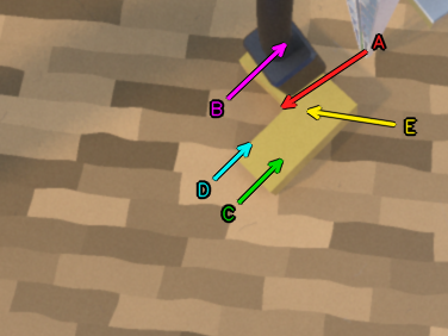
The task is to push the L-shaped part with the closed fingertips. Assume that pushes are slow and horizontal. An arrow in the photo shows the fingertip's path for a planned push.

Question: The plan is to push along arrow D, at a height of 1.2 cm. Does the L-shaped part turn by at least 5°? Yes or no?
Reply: No
